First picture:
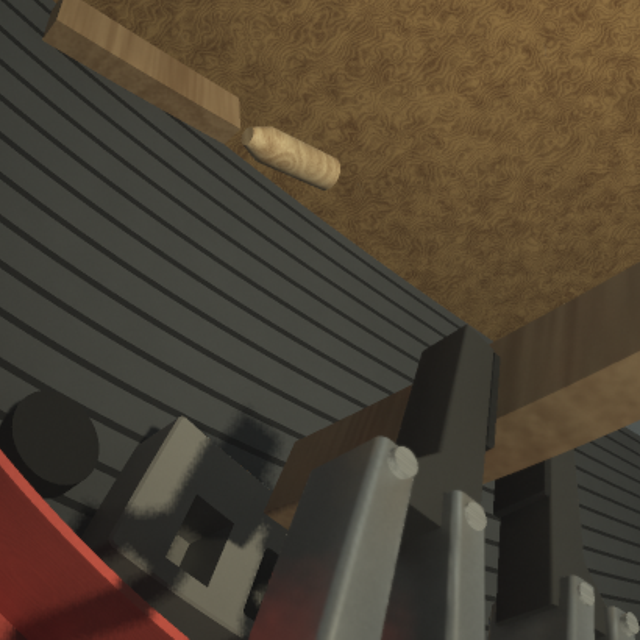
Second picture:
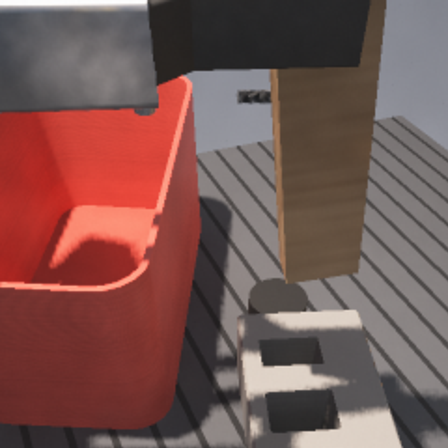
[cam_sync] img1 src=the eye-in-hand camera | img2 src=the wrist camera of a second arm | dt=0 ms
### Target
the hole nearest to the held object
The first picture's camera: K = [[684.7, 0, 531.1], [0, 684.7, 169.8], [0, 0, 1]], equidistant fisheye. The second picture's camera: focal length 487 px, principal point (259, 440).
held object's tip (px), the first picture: (300, 491)
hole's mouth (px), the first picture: (201, 539)
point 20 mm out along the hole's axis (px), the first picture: (236, 523)
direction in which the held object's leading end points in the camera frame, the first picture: [-0.78, 0.52, 0.36]
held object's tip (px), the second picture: (318, 265)
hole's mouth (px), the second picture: (290, 351)
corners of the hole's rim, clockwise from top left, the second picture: (258, 339), (317, 336), (324, 363), (262, 366)
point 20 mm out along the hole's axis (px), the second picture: (295, 315)
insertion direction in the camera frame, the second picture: [-0.04, 0.56, 0.83]
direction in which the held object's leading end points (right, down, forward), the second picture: [0.08, 0.56, 0.83]
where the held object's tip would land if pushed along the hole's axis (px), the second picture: (303, 354)
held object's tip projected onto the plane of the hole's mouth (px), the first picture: (212, 532)

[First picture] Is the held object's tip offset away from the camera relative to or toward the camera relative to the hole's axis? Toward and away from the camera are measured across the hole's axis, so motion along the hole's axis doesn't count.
away

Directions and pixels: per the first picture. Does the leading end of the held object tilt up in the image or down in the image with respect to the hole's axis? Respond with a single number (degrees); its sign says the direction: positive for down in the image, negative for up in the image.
-3

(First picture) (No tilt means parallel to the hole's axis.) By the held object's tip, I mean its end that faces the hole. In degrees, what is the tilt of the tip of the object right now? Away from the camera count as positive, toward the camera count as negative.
+6°

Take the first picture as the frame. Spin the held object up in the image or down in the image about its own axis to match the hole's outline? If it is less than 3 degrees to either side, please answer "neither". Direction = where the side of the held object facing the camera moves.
neither

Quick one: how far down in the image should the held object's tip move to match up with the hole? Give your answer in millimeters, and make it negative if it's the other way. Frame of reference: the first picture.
0.7

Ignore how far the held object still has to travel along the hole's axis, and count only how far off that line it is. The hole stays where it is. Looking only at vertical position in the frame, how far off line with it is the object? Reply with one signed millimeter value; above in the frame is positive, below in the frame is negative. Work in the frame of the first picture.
+0.7 mm
